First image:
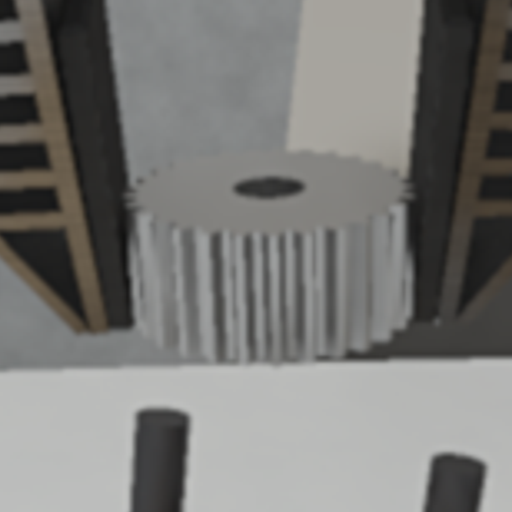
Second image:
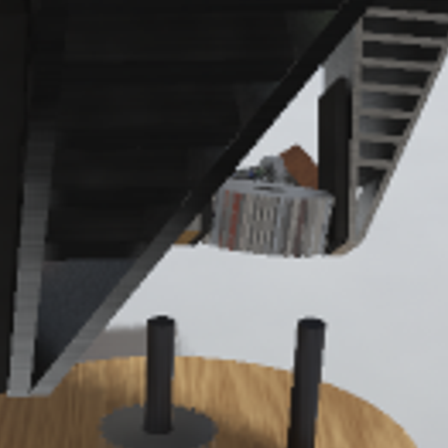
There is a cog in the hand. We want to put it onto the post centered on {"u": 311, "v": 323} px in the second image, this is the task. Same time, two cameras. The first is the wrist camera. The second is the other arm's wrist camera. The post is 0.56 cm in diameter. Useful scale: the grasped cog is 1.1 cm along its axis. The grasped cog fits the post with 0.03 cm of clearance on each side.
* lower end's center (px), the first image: (272, 305)
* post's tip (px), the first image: (163, 416)
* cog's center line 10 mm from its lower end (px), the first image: (269, 197)
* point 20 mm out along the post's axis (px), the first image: (179, 213)
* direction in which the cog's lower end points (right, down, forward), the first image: [0.01, 0.88, 0.48]
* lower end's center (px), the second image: (260, 245)
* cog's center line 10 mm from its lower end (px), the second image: (267, 193)
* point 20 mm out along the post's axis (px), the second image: (320, 224)
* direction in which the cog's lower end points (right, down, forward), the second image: [-0.08, 0.94, 0.34]
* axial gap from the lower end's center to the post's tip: 13.9 mm
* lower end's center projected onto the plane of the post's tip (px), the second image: (255, 311)
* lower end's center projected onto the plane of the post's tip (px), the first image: (257, 452)

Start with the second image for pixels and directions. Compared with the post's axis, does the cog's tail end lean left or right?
right

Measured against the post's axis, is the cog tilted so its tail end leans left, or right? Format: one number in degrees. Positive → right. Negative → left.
4.2

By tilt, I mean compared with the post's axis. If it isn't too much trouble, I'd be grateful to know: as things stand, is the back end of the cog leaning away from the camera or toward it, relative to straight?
Away

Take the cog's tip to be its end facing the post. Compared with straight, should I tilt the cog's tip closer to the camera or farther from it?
Farther from the camera.

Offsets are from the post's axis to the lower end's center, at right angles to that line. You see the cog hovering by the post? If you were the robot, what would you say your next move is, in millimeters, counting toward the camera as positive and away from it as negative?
+4.3 mm

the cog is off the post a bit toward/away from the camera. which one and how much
away, 4.3 mm

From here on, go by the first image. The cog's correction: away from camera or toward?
Away from the camera.

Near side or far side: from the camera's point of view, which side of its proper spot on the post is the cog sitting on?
Near side
